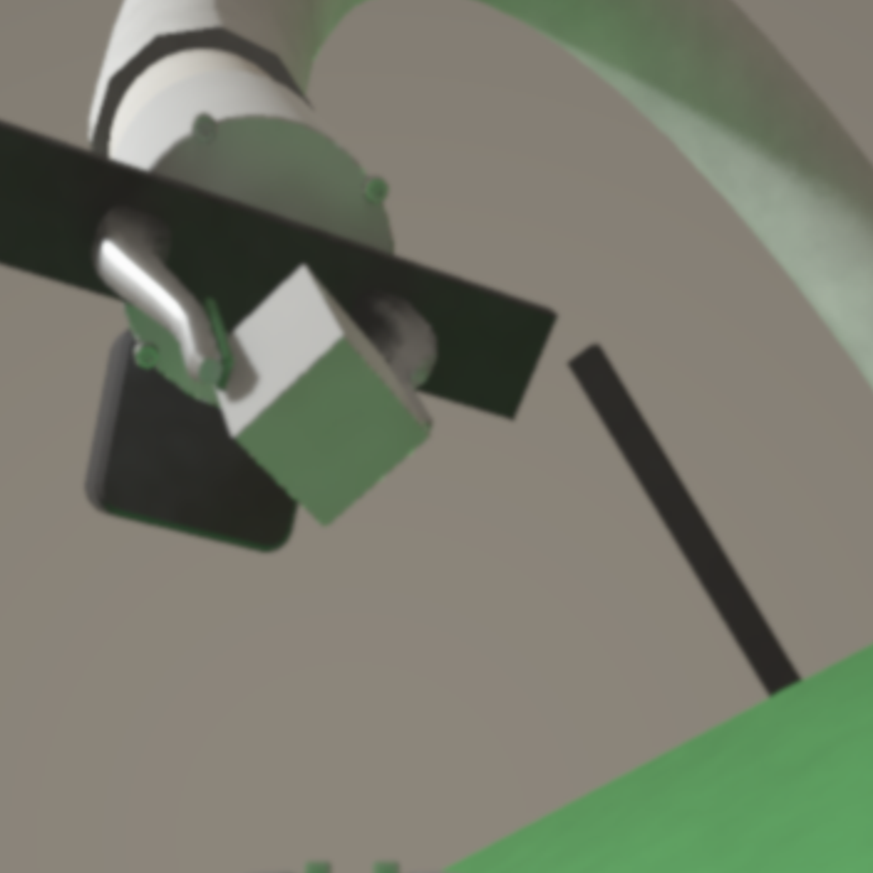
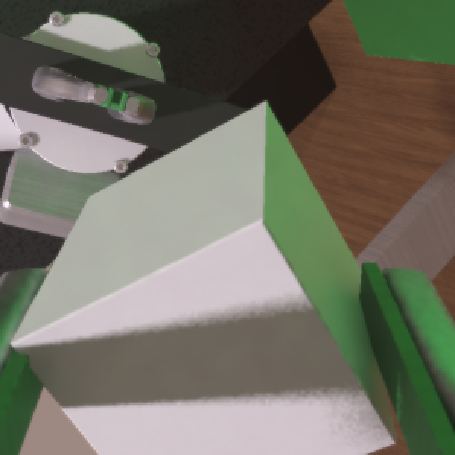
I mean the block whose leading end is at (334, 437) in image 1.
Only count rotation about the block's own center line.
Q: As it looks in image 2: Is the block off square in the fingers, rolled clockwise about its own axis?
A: no
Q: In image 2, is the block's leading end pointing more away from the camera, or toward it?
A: away
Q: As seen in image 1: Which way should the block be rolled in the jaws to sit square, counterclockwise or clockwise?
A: counterclockwise
